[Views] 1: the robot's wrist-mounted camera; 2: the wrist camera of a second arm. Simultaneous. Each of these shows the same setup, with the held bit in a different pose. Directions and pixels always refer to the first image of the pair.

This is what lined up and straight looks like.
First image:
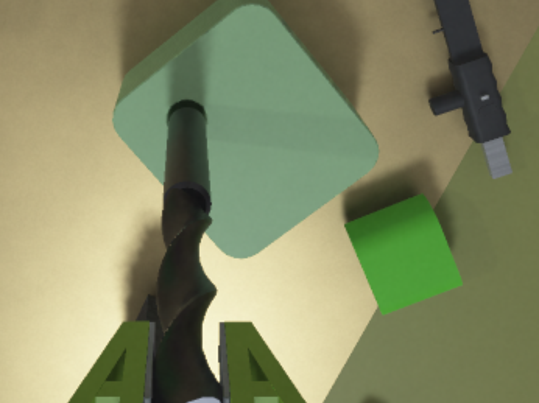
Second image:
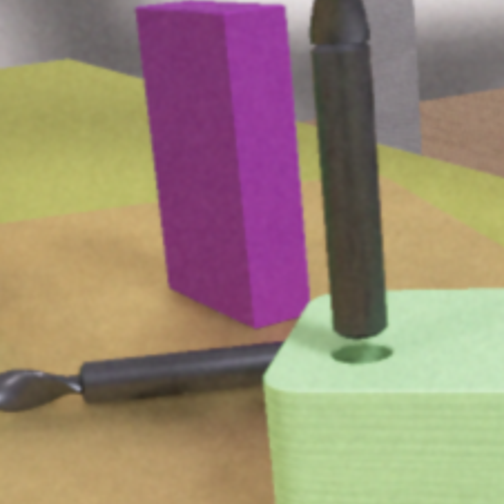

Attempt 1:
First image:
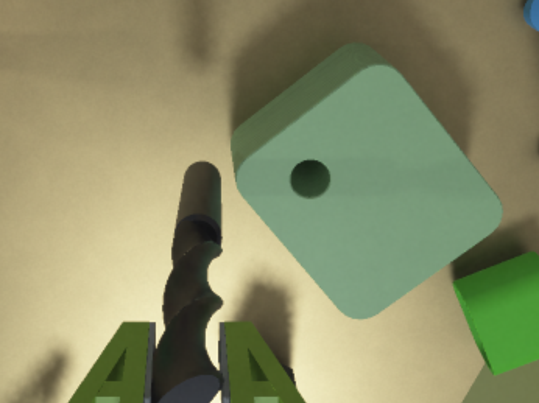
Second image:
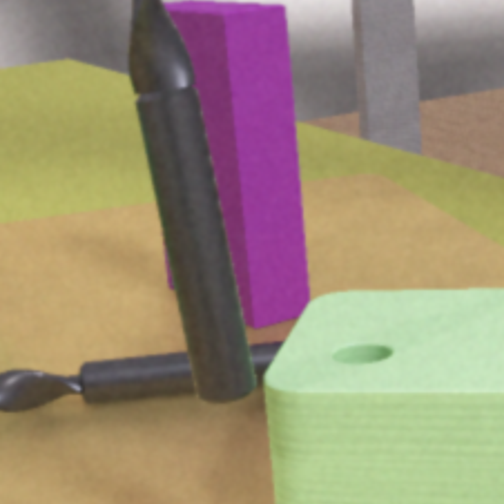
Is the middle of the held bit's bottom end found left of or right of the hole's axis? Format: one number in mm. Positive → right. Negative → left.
-29
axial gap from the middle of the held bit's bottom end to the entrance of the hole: 1 mm
